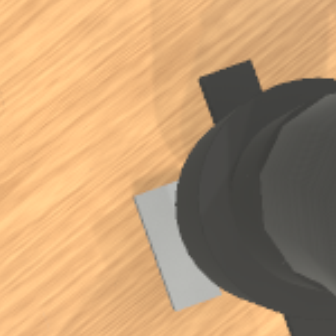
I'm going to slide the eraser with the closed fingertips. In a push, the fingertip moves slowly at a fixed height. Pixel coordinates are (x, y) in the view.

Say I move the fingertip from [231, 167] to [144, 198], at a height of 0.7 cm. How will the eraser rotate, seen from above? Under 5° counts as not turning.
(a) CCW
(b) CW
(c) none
a
